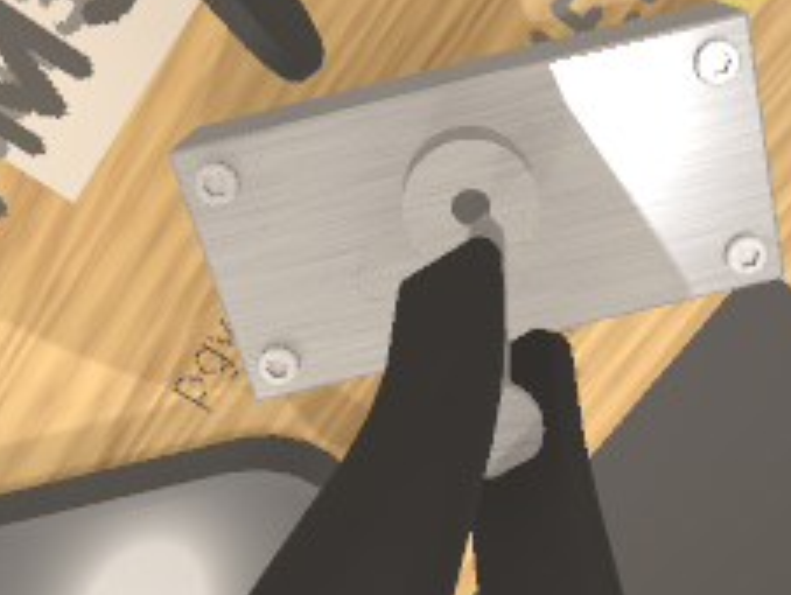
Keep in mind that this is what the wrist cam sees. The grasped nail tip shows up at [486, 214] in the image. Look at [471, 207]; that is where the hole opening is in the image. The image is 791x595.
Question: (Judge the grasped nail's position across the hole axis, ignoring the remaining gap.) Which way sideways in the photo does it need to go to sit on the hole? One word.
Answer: left
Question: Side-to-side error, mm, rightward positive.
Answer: 2 mm
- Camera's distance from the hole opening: 13.5 cm
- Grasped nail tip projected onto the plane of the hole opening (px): [485, 211]
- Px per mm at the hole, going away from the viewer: 7.3
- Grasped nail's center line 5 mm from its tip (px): [486, 230]
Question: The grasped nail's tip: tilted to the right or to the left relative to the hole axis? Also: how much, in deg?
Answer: Right, 4 degrees
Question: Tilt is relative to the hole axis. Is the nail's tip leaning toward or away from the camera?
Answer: It's leaning toward the camera.
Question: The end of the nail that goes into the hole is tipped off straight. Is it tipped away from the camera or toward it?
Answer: toward
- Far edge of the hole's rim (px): [473, 226]
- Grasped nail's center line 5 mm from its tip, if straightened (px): [487, 225]
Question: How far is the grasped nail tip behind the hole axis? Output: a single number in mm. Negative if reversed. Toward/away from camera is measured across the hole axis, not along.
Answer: 1
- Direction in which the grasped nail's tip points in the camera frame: [0.00, -0.48, 0.88]
